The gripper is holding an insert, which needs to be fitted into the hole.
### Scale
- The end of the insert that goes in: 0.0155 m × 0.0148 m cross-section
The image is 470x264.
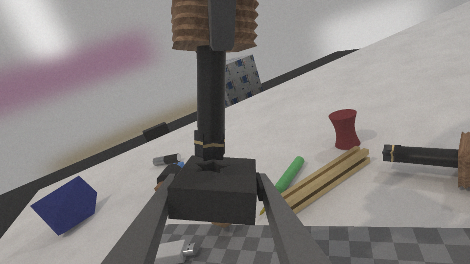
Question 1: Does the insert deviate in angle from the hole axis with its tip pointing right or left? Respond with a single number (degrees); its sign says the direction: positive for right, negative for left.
+1

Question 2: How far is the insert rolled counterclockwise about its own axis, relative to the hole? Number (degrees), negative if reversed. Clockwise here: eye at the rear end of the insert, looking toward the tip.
+20
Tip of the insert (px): (210, 156)
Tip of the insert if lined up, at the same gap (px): (211, 151)
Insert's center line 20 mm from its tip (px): (211, 116)

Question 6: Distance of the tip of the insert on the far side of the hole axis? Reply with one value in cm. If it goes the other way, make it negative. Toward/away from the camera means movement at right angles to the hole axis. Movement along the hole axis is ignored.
-0.82
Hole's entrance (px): (211, 166)

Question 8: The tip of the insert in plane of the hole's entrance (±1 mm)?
No
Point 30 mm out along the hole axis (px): (212, 110)
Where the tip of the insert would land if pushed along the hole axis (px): (210, 172)
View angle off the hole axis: 69°
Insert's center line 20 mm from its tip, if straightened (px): (211, 117)
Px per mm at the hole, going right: 1.9
